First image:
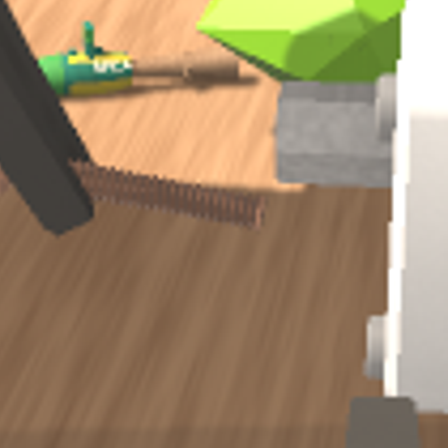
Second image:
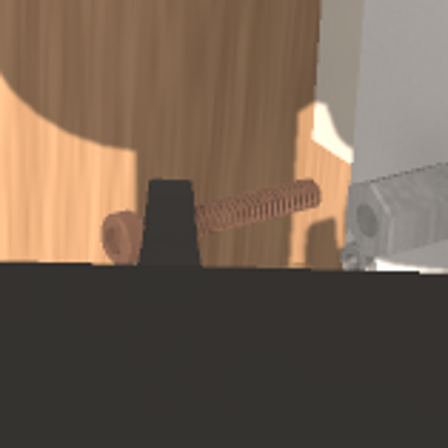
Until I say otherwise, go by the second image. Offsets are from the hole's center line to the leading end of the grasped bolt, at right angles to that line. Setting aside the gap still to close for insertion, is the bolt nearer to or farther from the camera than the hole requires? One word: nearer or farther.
farther
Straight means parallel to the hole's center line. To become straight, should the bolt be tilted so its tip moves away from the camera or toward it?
It should be tilted so its tip moves toward the camera.
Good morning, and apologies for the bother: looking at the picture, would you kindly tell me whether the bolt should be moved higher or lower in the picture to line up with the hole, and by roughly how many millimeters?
Lower, by 5.0 mm
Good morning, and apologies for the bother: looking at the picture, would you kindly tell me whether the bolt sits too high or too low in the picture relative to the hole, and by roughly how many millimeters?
Too high, by 5.0 mm
